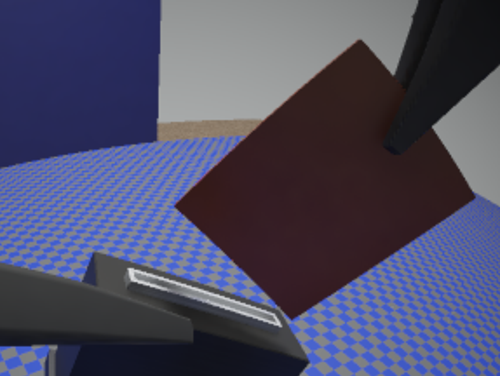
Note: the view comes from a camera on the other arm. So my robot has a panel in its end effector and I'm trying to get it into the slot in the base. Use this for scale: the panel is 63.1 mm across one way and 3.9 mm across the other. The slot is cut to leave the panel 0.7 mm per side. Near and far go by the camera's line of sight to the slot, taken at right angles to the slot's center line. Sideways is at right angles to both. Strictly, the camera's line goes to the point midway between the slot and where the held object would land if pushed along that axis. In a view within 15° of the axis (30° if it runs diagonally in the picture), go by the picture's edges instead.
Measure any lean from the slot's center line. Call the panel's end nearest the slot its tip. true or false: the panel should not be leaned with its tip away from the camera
true
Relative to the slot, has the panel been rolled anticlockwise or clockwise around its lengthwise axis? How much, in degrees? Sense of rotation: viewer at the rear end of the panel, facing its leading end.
Clockwise, 21°
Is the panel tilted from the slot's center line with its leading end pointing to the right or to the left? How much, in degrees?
Left, 19°
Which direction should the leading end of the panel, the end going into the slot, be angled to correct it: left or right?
right
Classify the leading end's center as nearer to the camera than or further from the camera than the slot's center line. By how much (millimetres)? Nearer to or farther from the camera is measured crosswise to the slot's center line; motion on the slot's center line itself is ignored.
Further, 1.1 mm
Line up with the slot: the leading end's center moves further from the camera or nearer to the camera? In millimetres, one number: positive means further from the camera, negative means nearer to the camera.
-1.1
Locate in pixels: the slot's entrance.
(211, 298)
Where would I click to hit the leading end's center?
(237, 263)
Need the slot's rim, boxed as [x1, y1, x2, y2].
[133, 271, 277, 323]
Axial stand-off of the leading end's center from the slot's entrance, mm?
17.4 mm
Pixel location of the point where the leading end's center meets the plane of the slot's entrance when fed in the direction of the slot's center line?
(215, 299)
